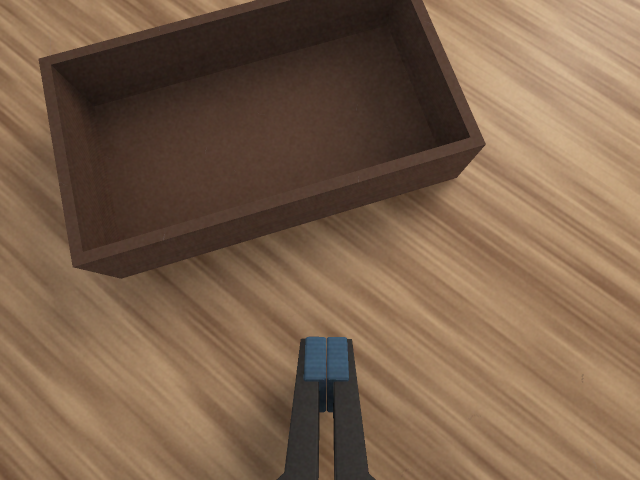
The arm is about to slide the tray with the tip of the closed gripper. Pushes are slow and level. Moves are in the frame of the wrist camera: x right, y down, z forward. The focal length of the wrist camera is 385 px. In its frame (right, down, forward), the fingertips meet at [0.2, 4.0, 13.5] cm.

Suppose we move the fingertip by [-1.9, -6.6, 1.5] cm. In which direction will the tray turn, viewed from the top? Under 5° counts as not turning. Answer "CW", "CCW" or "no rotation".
no rotation

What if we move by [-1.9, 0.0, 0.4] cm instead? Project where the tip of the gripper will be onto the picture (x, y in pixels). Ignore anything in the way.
[273, 350]

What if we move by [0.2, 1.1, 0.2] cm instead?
[332, 384]
